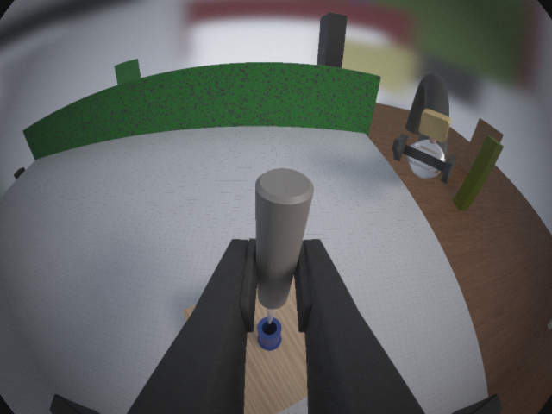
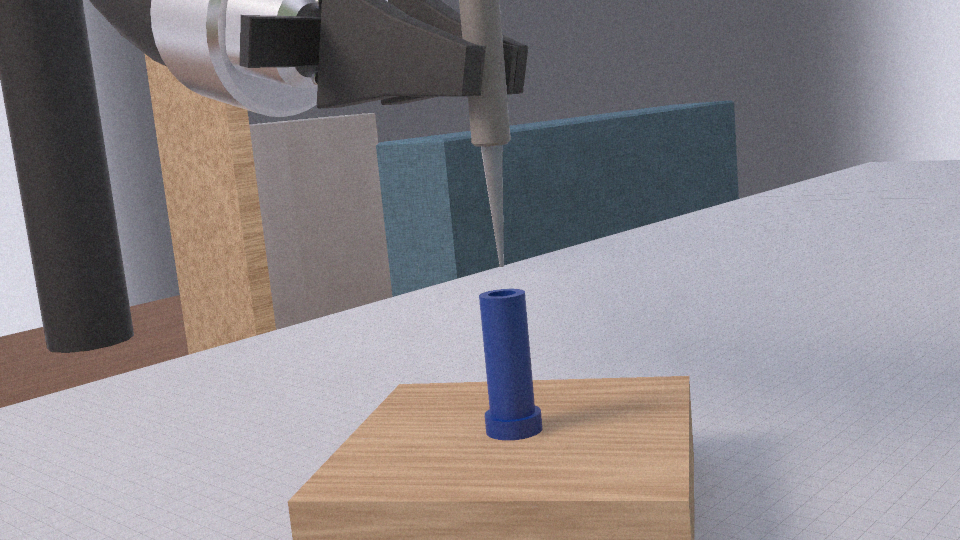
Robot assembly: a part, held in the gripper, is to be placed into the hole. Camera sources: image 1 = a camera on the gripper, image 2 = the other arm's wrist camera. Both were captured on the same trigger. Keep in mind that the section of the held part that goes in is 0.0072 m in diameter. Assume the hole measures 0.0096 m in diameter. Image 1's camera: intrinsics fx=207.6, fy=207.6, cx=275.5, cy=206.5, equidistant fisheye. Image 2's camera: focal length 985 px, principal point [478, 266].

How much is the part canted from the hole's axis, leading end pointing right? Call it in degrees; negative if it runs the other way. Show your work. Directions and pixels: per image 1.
Leading end at [269, 322]
50 mm back along its center line: [273, 287]
If it were straight, that would be at [269, 291]
The difference has a component of 4.1 px right
At about 2.55 px/mm, that's 4.1 / 2.55 = 1.6 mm
Its top leans asin(1.6 / 50) = 2° that way, so its leading end points left
Answer: -2

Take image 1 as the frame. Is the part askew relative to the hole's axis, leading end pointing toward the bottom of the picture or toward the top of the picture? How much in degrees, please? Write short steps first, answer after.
Leading end at [269, 322]
50 mm back along its center line: [273, 287]
If it were straight, that would be at [269, 291]
The difference has a component of 4.1 px toward the top of the picture
At about 2.28 px/mm, that's 4.1 / 2.28 = 1.8 mm
Its top leans asin(1.8 / 50) = 2° that way, so its leading end points toward the bottom of the picture
Answer: Down, 2 degrees
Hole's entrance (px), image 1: [269, 327]
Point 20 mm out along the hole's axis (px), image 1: [269, 320]
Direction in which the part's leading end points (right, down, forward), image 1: [-0.06, 0.75, 0.66]
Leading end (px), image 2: [501, 266]
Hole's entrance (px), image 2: [501, 293]
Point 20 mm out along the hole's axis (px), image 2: [496, 235]
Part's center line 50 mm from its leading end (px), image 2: [489, 118]
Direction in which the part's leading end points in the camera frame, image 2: [0.09, 0.97, 0.22]
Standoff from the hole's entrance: 9.5 mm
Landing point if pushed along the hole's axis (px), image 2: [504, 293]
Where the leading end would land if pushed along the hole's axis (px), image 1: [269, 326]
